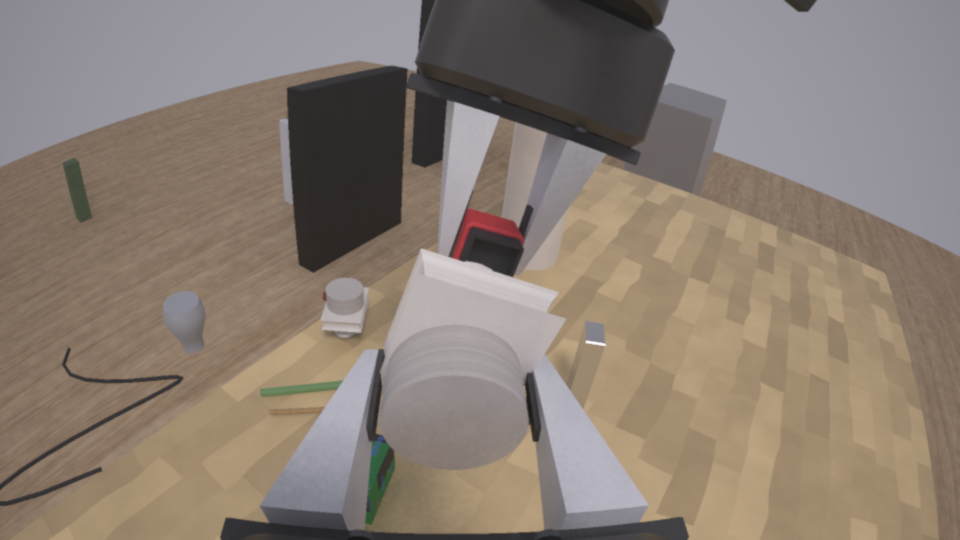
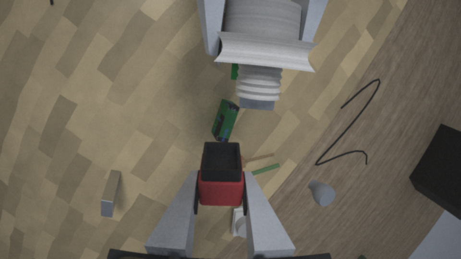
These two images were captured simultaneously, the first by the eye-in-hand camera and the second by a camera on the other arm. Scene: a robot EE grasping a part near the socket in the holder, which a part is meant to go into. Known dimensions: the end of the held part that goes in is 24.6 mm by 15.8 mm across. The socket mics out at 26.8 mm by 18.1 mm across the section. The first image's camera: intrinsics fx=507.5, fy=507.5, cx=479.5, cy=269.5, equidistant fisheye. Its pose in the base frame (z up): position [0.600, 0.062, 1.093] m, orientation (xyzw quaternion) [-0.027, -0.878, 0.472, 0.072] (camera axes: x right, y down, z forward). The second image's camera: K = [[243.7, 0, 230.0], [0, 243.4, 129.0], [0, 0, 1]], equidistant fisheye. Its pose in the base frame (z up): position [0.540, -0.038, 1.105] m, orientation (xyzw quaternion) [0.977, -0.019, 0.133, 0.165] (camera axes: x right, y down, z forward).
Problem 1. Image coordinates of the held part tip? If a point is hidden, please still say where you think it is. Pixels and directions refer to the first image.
(454, 306)

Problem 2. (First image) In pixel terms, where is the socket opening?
(486, 274)

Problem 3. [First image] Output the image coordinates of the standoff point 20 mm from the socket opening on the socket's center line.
(494, 301)

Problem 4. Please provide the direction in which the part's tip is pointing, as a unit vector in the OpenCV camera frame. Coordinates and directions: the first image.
[-0.04, -0.55, 0.84]

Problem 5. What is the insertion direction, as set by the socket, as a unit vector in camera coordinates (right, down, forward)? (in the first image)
[-0.13, -0.45, 0.88]

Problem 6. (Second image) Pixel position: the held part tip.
(254, 103)

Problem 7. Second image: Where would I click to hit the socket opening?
(221, 154)

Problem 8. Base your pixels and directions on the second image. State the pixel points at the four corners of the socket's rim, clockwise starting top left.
(206, 142), (236, 143), (239, 169), (203, 168)

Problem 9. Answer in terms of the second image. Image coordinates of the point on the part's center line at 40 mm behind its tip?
(262, 23)

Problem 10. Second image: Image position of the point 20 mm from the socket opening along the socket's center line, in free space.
(222, 121)

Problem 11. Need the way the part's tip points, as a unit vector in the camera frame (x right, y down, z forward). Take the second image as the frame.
[-0.08, 0.95, 0.31]

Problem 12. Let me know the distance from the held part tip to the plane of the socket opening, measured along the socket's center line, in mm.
30 mm

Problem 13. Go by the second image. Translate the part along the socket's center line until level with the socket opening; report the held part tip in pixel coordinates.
(249, 155)

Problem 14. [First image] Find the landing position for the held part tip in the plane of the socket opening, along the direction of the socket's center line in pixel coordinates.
(447, 264)

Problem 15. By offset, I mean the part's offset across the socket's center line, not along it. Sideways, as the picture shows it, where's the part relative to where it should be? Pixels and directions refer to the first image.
Too far left

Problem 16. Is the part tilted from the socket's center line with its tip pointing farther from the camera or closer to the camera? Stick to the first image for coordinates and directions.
closer

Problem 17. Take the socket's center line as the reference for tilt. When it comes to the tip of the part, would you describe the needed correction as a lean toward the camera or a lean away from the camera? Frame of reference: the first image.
Away

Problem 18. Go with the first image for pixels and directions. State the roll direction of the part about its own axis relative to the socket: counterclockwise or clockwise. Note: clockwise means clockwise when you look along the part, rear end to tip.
clockwise

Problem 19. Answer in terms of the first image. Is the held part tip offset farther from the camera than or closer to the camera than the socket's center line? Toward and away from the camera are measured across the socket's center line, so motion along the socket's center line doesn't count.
closer

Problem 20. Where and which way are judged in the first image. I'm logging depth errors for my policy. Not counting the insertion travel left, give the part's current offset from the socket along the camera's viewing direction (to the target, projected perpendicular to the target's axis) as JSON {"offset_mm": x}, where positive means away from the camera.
{"offset_mm": -8}

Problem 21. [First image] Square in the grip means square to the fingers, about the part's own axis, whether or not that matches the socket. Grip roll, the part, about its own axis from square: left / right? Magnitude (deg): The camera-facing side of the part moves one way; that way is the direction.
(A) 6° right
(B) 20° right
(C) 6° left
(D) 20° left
B

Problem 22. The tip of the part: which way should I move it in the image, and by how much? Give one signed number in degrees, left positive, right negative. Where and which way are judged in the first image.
6°

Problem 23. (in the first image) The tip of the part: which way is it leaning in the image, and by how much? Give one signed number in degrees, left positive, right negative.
-6°

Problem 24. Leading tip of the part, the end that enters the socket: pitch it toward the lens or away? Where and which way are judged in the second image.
Away

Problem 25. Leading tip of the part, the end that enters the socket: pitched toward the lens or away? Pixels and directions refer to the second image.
Toward the lens
